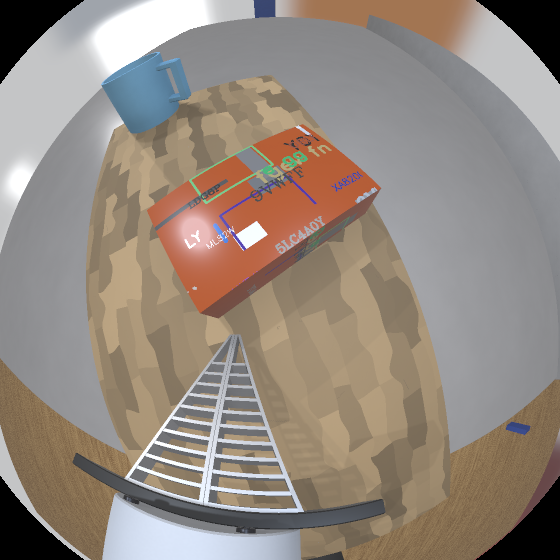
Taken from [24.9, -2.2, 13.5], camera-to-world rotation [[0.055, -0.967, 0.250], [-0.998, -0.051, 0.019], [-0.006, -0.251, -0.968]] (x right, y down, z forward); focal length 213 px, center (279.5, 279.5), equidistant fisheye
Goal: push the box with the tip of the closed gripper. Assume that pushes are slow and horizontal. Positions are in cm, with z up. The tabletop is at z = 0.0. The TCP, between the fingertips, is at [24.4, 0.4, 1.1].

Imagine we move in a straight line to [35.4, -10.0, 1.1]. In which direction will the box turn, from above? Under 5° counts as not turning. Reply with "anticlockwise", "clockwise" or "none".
none

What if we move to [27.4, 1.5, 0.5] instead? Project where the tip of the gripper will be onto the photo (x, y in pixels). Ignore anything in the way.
[226, 289]
